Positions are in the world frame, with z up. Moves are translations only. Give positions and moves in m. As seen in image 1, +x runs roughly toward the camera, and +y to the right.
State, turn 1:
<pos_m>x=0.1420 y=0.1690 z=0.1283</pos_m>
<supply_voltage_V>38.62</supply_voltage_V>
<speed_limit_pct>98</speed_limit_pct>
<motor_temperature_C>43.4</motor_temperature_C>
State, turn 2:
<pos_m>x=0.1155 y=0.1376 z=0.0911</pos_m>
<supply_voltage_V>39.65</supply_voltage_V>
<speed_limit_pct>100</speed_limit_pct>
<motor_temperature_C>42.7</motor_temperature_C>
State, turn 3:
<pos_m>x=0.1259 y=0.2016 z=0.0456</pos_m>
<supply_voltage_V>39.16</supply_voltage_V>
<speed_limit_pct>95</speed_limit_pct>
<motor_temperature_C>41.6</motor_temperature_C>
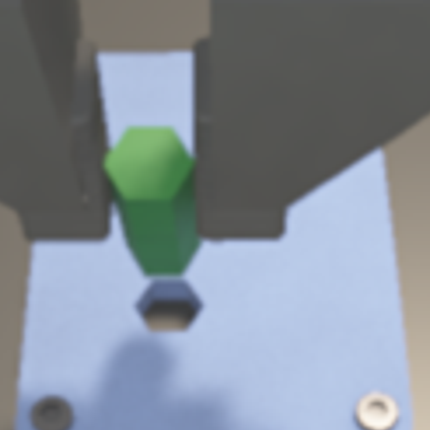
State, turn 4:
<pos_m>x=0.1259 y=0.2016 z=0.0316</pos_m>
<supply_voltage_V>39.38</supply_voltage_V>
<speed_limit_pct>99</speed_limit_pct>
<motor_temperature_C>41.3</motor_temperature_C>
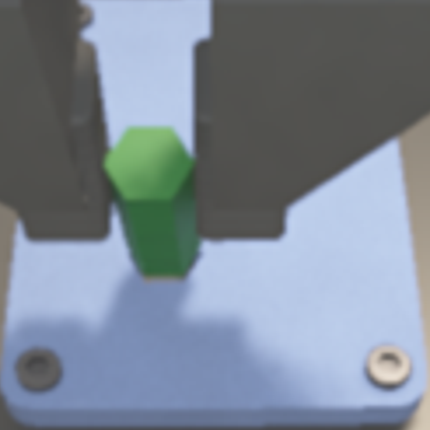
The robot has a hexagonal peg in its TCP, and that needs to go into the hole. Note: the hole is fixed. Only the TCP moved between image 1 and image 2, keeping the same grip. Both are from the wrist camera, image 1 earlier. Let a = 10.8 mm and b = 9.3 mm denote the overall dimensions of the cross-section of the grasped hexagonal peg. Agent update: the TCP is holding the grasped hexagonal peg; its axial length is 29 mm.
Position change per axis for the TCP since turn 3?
x=0.0000 y=0.0000 z=-0.0140

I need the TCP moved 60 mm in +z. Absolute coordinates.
x=0.1259 y=0.2016 z=0.0916
